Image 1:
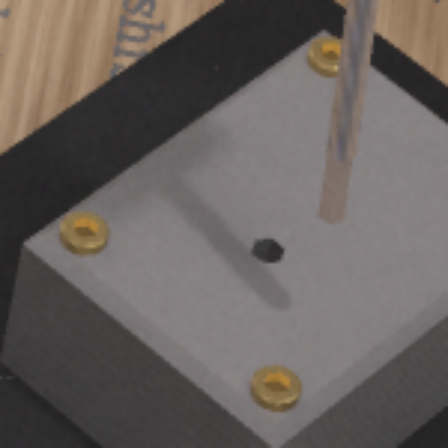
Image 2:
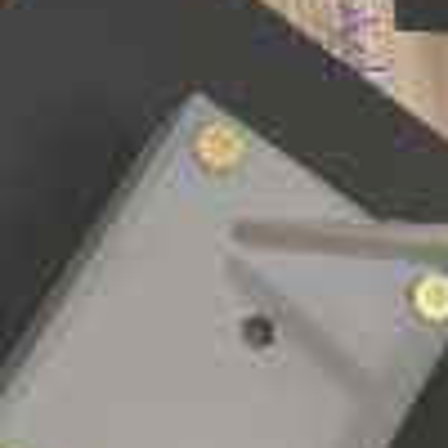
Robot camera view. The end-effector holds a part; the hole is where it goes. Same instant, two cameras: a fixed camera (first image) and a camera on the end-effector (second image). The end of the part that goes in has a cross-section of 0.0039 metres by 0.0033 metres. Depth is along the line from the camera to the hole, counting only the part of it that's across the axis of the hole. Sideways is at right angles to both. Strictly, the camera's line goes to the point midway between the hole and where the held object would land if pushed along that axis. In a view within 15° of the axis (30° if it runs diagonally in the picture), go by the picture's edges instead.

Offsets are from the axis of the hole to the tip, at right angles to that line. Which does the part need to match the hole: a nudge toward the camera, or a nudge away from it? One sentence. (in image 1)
It needs a nudge away from the camera.

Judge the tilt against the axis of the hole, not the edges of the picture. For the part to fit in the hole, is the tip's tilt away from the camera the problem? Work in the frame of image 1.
No

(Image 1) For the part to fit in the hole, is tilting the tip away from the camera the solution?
Yes

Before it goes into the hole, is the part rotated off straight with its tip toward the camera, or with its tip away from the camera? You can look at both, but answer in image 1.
It's rotated with its tip toward the camera.

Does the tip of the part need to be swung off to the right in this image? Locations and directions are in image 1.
No.

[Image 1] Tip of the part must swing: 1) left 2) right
1

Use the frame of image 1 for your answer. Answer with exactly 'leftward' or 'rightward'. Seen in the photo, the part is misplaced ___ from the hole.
rightward
